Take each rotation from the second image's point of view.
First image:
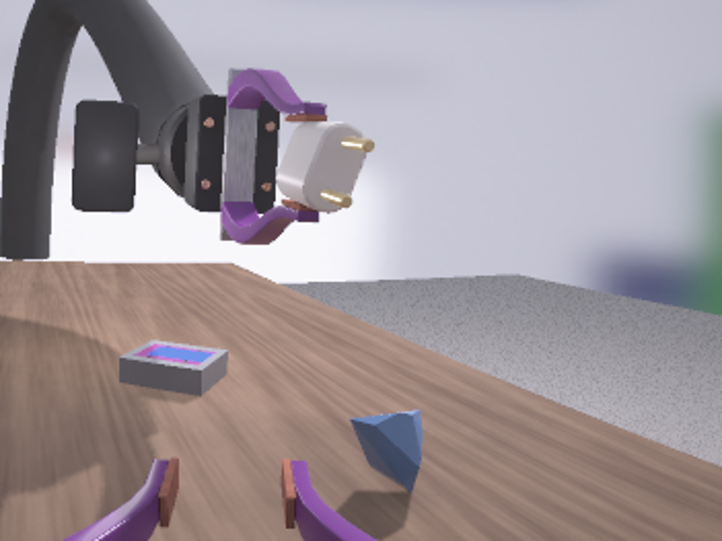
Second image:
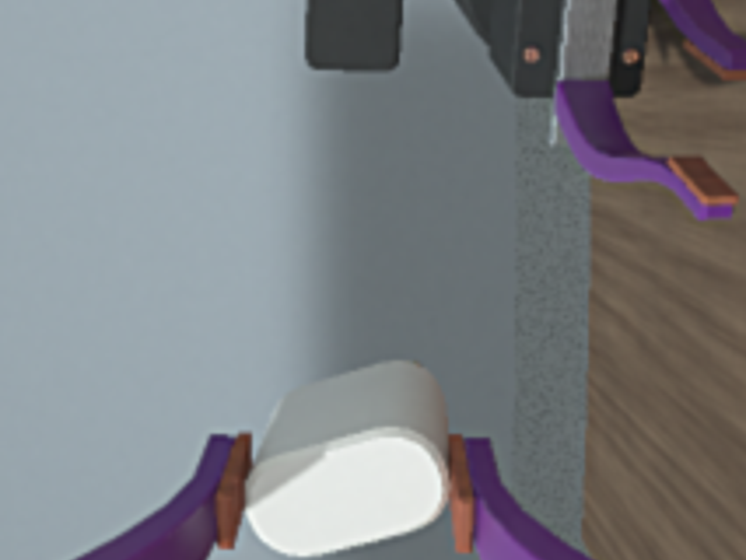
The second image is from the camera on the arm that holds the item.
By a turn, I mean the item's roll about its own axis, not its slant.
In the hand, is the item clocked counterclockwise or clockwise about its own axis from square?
Counterclockwise
